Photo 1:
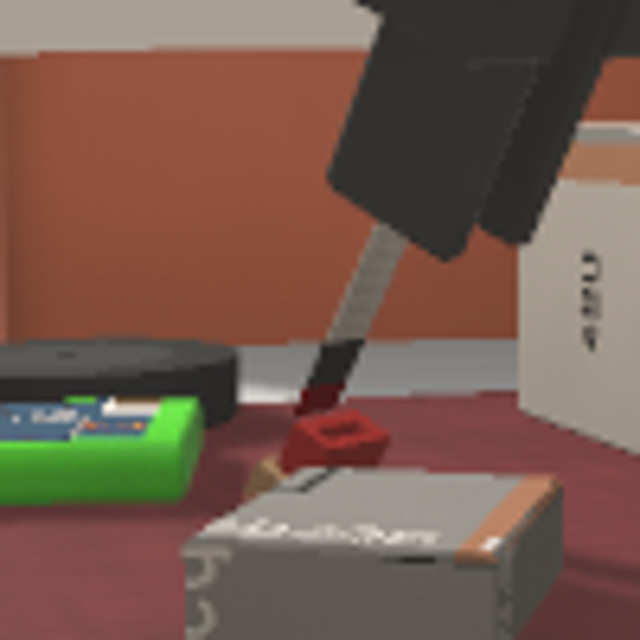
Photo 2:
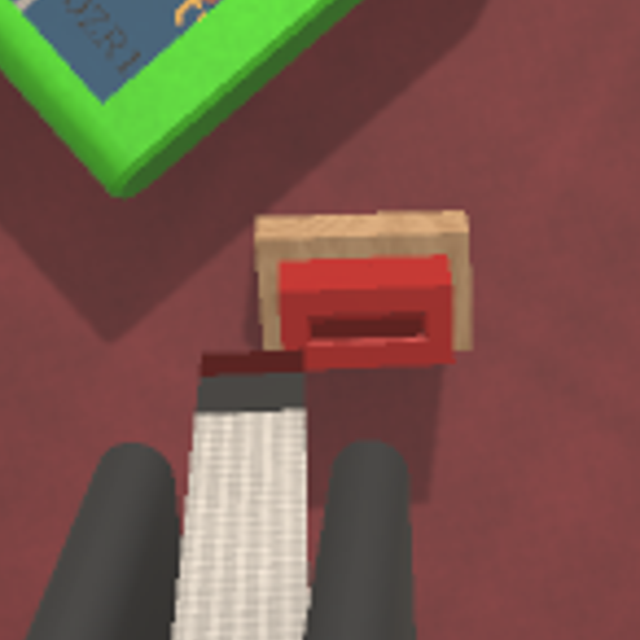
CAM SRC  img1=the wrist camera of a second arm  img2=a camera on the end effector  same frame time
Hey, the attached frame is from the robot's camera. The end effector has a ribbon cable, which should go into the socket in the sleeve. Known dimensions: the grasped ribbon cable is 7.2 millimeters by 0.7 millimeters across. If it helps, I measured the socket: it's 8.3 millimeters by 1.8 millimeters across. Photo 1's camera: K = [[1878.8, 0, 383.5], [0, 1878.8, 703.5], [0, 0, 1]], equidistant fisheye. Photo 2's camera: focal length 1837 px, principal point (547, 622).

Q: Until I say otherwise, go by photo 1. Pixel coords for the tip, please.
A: (314, 411)

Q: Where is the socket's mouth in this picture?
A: (343, 429)

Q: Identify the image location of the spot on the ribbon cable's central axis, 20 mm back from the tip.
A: (378, 264)

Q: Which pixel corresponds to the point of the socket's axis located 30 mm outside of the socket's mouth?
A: (436, 214)

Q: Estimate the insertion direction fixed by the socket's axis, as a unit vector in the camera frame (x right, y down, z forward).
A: [-0.37, 0.77, 0.52]

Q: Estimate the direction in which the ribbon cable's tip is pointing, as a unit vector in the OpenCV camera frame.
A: [-0.38, 0.77, 0.51]

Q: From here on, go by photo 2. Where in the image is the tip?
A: (253, 356)

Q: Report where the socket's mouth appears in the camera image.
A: (367, 328)

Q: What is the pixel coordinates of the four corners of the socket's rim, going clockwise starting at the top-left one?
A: (310, 319), (423, 314), (424, 337), (311, 342)

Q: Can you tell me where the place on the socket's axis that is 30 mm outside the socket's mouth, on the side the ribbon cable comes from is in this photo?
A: (377, 521)

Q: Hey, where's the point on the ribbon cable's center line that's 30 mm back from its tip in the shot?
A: (244, 562)

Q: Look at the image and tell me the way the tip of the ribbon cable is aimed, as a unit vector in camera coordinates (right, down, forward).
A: [-0.12, -0.52, 0.85]

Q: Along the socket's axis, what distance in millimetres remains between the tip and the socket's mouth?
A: 3.9 mm

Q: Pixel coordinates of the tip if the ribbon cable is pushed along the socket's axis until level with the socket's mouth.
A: (255, 335)

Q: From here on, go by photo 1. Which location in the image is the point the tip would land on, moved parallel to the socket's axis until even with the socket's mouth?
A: (302, 438)

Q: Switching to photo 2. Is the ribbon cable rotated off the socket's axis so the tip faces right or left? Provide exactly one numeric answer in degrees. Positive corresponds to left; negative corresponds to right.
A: 1

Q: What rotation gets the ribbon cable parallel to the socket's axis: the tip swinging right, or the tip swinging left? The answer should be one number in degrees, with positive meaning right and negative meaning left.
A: 1

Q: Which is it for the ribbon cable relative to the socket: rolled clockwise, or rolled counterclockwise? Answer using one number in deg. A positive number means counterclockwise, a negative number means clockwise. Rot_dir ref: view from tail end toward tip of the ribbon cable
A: 0

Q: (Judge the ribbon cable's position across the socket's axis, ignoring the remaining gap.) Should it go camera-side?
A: Yes.

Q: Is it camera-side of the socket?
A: No.

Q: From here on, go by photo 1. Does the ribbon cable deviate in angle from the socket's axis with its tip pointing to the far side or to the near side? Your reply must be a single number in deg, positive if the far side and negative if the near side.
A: -1

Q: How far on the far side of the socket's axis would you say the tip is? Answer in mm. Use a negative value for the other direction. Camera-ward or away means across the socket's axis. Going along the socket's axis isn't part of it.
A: -7.1
